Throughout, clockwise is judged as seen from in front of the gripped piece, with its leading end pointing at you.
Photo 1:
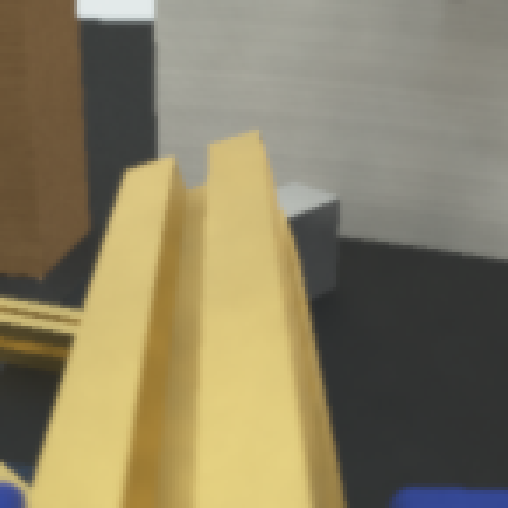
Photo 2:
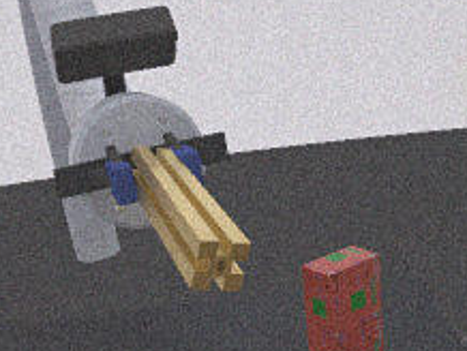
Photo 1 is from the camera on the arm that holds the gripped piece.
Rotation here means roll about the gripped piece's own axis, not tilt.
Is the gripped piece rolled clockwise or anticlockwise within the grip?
Clockwise
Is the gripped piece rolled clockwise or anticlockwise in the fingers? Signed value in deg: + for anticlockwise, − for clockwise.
-19
